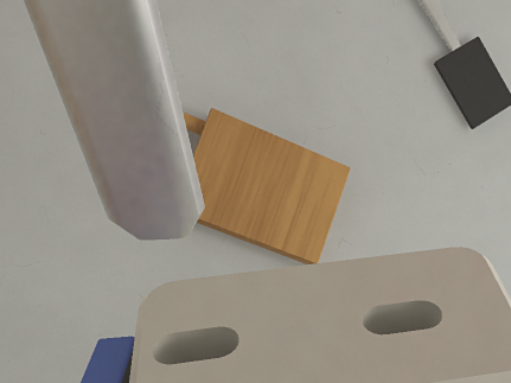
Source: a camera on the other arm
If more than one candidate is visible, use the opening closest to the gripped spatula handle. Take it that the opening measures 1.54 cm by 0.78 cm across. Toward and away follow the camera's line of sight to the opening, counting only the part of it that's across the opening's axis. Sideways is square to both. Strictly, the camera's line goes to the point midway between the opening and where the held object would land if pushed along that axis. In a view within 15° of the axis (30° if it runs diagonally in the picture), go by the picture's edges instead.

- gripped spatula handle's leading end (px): [163, 231]
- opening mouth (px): [196, 344]
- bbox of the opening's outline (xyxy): [152, 326, 238, 364]
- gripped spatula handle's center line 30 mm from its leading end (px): [96, 16]
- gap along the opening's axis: 24.7 mm
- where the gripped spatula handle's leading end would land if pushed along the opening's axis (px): [197, 342]
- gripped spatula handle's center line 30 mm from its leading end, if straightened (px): [94, 16]
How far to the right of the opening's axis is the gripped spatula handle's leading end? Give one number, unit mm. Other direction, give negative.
0.5
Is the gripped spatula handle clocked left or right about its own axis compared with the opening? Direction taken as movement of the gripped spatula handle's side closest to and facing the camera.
left
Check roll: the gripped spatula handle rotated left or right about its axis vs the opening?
left
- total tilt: 0°
